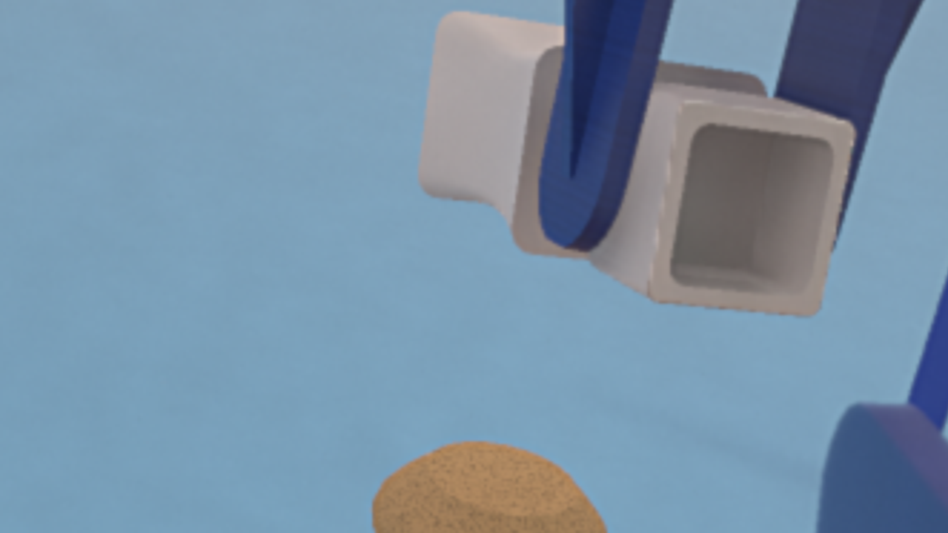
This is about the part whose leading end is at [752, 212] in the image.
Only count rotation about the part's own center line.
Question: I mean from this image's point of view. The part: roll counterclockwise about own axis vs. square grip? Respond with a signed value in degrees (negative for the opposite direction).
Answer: +5
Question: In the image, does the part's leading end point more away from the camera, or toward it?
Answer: Toward
